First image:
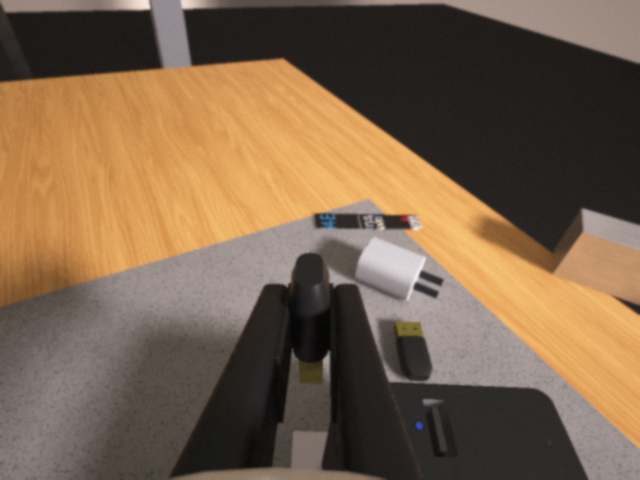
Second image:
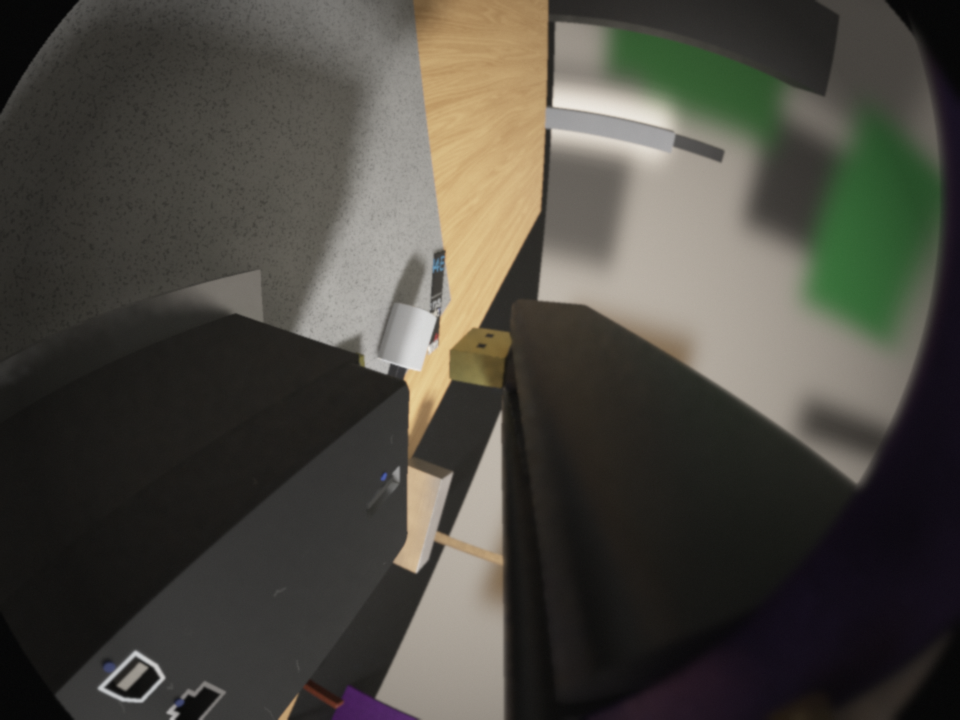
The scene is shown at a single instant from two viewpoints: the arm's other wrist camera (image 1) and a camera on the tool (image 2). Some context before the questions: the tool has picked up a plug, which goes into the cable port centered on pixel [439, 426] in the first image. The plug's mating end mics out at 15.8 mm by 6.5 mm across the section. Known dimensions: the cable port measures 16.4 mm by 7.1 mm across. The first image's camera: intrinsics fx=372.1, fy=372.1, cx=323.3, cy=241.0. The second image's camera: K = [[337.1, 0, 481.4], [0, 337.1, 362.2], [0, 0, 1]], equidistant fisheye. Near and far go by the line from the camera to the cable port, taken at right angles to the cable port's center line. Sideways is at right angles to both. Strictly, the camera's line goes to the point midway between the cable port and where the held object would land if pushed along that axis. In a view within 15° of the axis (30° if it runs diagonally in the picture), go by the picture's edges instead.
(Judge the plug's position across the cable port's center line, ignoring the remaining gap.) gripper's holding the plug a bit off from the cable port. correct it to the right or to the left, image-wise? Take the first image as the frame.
to the right
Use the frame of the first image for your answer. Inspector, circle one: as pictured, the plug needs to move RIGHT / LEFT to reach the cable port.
Right
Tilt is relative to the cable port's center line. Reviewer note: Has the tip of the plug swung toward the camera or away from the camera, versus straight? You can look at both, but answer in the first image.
The tip has swung 2.0° toward the camera.
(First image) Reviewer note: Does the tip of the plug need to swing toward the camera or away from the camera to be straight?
The tip needs to swing 2.0° away from the camera.
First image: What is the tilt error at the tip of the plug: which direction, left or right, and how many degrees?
Right, 5.8°
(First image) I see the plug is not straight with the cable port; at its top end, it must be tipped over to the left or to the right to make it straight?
It must be tipped to the right.
